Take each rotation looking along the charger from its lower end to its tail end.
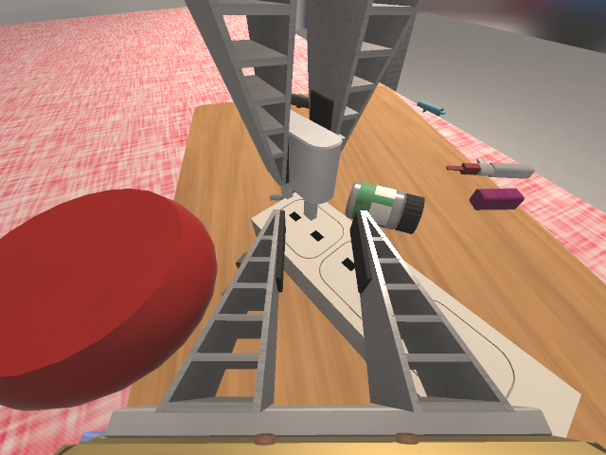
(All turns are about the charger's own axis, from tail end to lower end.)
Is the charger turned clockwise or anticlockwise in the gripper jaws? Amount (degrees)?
clockwise, 9°
